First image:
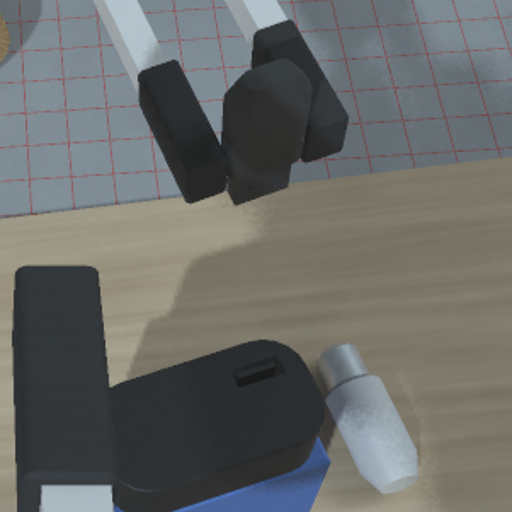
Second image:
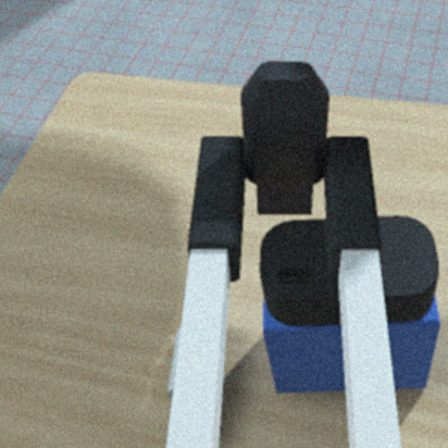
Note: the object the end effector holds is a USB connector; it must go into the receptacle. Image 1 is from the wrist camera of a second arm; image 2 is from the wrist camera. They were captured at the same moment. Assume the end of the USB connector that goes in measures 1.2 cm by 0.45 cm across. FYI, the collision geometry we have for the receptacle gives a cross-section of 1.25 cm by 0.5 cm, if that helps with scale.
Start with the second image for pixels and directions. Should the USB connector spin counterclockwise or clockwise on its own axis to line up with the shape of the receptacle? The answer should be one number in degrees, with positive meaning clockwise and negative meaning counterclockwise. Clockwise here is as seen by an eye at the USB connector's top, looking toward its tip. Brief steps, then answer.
Across its tip, its midline runs from x=257, y=207 to x=311, y=207
Matched to the receptacle, that would run from x=257, y=207 to x=311, y=207
So it's rolled about 0°
So: 0
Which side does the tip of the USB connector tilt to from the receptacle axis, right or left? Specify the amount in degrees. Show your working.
Tip at x=284, y=207
30 mm back along its center line: x=285, y=109
If it were straight, that would be at x=272, y=113
The difference has a component of 12.8 px right
At about 5.35 px/mm, that's 12.8 / 5.35 = 2.4 mm
Its top leans asin(2.4 / 30) = 5° that way, so its tip points left
So: 5° left
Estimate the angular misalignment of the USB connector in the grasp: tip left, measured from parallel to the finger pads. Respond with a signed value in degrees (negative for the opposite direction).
0
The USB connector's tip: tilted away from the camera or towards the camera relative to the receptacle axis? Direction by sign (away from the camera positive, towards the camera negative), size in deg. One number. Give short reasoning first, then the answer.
Tip at x=284, y=207
30 mm back along its center line: x=285, y=109
If it were straight, that would be at x=272, y=113
The difference has a component of 3.0 px away from the camera
At about 3.81 px/mm, that's 3.0 / 3.81 = 0.8 mm
Its top leans asin(0.8 / 30) = 2° that way, so its tip points towards the camera
So: -2
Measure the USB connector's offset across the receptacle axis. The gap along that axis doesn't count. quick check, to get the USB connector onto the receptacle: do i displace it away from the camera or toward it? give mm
away from the camera, 15.4 mm
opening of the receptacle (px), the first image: x=258, y=371
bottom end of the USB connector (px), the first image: x=257, y=188
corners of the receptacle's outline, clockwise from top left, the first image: x=229, y=370, x=277, y=355, x=286, y=372, x=238, y=388
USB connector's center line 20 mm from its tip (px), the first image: x=263, y=135
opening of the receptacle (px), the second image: x=297, y=275
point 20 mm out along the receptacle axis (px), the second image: x=293, y=238
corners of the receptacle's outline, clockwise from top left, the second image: x=276, y=268, x=317, y=267, x=318, y=281, x=276, y=283
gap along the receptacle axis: 55.9 mm
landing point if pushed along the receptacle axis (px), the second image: x=299, y=322
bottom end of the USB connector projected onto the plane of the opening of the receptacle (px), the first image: x=231, y=319
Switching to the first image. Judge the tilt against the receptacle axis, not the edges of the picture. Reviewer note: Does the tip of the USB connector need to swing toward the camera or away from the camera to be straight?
The tip needs to swing 4° toward the camera.
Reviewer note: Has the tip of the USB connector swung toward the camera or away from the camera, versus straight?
The tip has swung 4° away from the camera.
